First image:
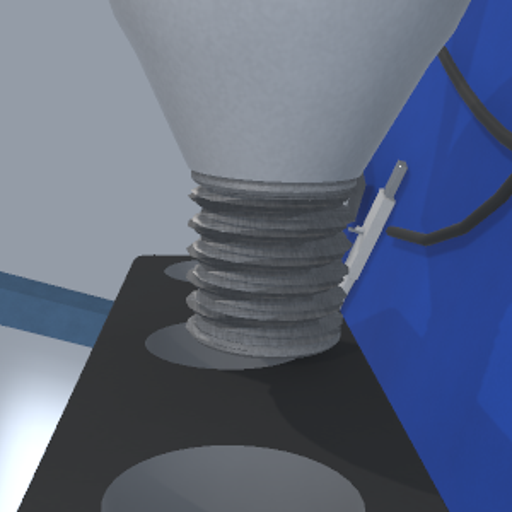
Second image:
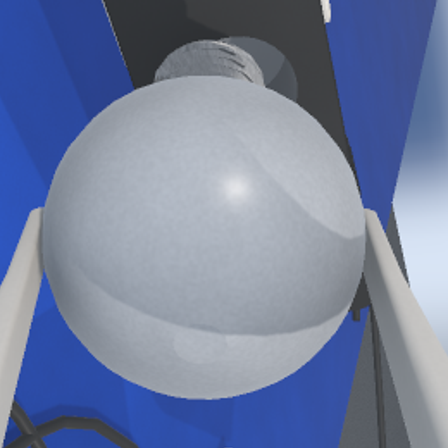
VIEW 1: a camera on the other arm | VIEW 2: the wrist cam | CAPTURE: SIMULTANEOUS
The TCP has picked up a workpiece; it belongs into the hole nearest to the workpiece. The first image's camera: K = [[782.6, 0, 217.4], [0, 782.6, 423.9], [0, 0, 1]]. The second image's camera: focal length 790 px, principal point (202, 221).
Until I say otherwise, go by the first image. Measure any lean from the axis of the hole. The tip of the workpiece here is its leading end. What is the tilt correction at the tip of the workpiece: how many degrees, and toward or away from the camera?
1.7° toward the camera
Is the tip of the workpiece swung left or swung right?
It's swung left.
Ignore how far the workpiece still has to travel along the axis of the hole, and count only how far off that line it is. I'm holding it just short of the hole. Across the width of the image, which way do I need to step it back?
To the left.
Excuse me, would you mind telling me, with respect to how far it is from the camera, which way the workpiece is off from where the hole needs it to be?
Too near the camera
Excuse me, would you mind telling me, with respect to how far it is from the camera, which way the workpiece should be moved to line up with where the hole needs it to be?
Farther from the camera
